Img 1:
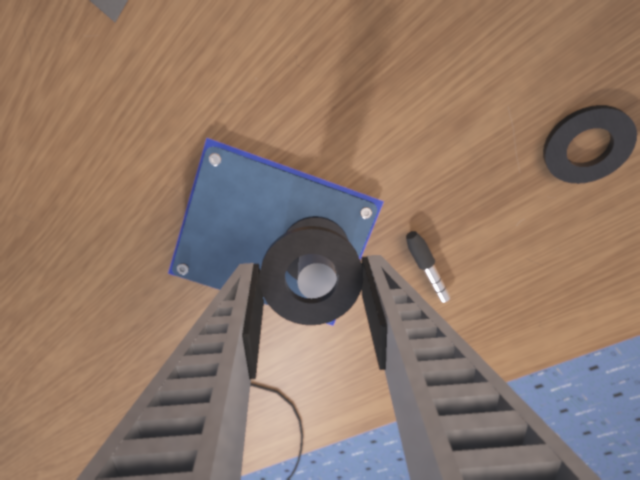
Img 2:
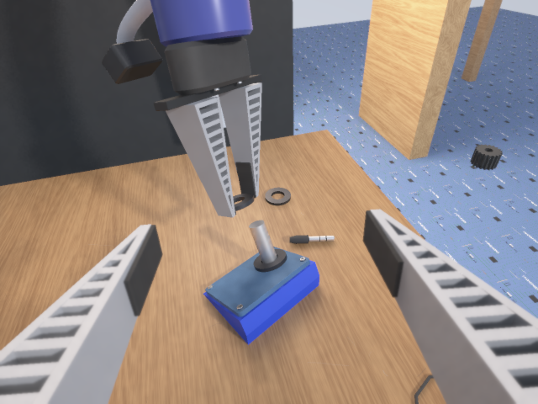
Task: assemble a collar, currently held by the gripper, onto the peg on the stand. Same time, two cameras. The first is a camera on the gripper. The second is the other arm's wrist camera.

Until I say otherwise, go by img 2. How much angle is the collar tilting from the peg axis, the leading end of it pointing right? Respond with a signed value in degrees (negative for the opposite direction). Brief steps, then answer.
Leading end at (237, 204)
10 mm back along its center line: (234, 195)
If it were straight, that would be at (233, 195)
The difference has a component of 0.3 px right
At about 1.03 px/mm, that's 0.3 / 1.03 = 0.3 mm
Its tail end leans asin(0.3 / 10) = 2° that way, so its leading end points left
Final answer: -2
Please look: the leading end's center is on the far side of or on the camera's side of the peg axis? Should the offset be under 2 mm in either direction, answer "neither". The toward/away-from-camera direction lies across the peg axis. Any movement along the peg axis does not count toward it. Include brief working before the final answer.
Img 2: leading end at (237, 204), peg at (256, 224)
Img 1: leading end at (311, 274), peg at (317, 281)
Let g be the gap along the axis, d the offset away from img 2's camera, and s the offset to the right in img 2
s ≈ -10.6 mm
In img 2 it looks 24.5 mm out along the axis: 0.93 g + 0.37 d + 0.01 s = 24.5
In img 1 it looks -1.9 mm across the axis (right is positive): 0.76 d + 0.65 s = -1.9
Solving: g = 23.8 mm, d = 6.6 mm
Final answer: far side
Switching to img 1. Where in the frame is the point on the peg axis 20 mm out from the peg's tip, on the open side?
(318, 301)
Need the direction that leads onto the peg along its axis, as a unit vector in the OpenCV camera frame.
[-0.03, -0.27, 0.96]
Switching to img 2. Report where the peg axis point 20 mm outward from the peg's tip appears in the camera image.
(249, 206)
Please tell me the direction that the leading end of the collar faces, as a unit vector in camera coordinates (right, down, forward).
[0.29, 0.90, 0.33]
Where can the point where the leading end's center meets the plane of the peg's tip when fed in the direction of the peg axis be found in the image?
(245, 225)
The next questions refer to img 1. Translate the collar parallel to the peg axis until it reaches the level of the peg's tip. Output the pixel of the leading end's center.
(310, 253)
